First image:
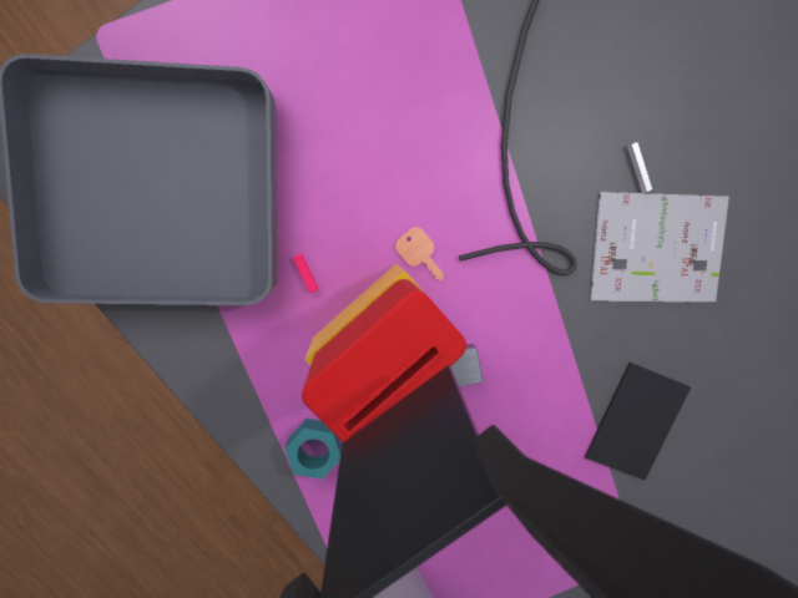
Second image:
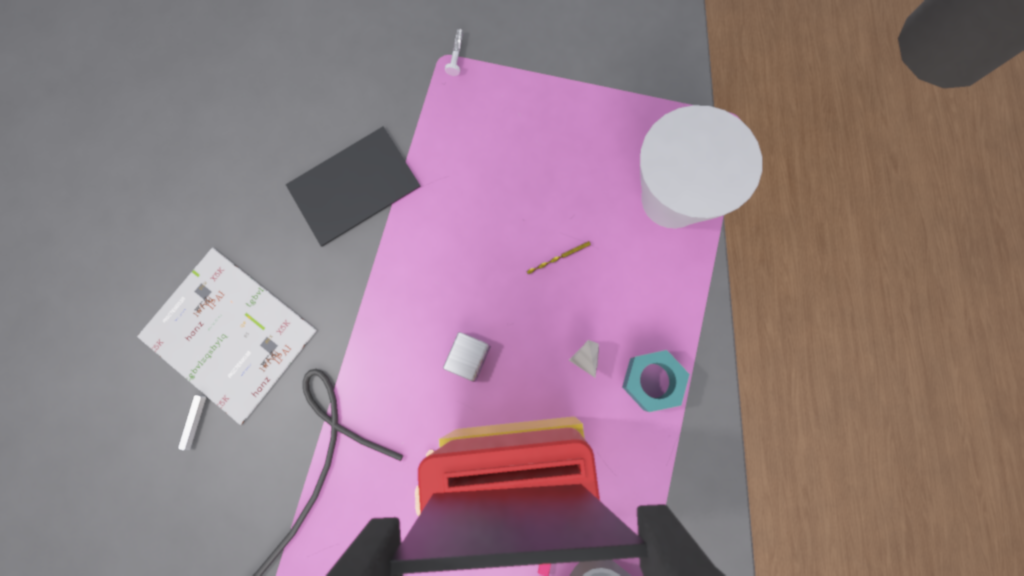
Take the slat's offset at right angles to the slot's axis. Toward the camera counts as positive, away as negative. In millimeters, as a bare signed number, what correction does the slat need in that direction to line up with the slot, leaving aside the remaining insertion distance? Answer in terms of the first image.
-2
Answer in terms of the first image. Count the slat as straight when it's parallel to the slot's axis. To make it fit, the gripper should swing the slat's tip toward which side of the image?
Left
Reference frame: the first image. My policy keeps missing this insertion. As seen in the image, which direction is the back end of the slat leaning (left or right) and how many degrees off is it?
Left, 4 degrees
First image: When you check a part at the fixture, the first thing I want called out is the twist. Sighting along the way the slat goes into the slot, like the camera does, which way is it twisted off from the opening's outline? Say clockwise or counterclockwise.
clockwise
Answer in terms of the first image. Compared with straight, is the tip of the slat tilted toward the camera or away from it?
The tip is tilted 4° toward the camera.
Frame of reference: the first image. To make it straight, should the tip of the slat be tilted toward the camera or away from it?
The tip should be tilted 4° away from the camera.
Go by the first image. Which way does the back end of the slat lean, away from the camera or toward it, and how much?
Away from the camera, 4 degrees.
